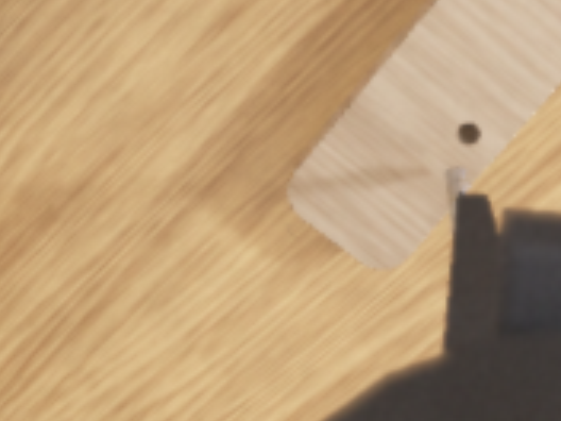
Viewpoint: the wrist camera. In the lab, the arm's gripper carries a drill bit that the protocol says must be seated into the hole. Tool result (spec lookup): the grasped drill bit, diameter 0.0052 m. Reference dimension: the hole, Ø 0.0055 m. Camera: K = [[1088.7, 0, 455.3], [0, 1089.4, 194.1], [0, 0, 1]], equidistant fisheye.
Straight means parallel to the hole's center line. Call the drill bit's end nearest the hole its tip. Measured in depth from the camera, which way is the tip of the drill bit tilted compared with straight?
Away from the camera
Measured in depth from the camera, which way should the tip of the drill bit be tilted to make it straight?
Toward the camera
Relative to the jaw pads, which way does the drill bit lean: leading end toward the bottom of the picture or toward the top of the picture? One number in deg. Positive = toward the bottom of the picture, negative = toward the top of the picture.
9.7
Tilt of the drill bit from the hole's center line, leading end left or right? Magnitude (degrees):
Left, 1.2 degrees
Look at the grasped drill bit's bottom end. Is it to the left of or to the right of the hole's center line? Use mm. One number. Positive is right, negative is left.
-4
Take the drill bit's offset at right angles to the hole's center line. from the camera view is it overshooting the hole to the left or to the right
to the left
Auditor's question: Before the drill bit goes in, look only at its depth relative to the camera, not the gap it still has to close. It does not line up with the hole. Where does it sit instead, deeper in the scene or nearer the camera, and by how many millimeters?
Deeper in the scene, 7 mm
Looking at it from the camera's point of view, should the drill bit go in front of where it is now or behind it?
front
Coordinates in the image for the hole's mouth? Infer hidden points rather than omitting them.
[468, 133]
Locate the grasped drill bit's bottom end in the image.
[455, 172]
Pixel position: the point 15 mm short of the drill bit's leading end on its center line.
[458, 187]
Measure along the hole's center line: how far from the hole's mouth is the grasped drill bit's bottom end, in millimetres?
Unclear from this far: about 0 to 25 mm. A closer look would settle it.
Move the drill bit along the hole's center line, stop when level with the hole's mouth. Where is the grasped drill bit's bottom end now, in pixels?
[455, 166]
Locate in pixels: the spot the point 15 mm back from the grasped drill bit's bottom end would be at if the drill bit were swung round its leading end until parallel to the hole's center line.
[457, 194]
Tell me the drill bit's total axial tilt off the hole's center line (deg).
5.1 degrees
